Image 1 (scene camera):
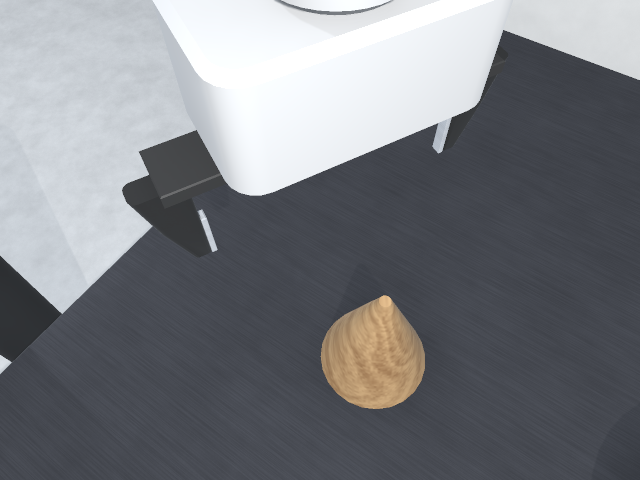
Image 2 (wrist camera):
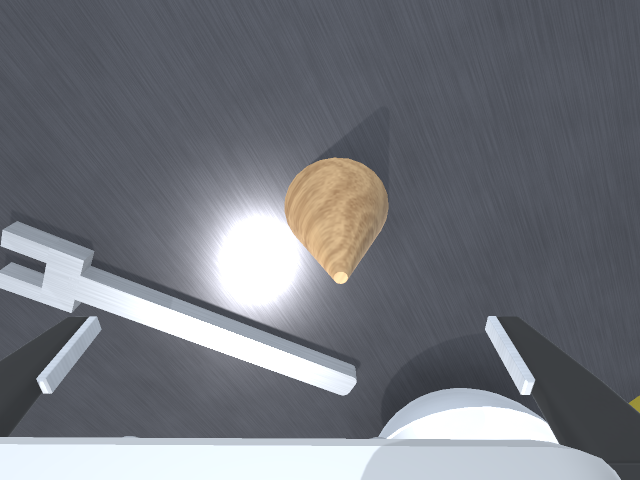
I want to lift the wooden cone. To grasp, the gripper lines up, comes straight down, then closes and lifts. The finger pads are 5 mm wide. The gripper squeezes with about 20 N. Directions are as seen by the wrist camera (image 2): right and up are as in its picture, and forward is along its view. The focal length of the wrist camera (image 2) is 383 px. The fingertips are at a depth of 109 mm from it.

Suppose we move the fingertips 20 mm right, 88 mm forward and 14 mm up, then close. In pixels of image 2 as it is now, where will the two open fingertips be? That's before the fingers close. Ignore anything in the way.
(236, 258) and (450, 257)

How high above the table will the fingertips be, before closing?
70 mm

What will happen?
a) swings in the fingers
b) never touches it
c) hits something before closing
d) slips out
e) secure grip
e

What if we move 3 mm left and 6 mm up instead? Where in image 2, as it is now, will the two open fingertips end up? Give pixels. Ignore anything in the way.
(90, 300) and (476, 299)
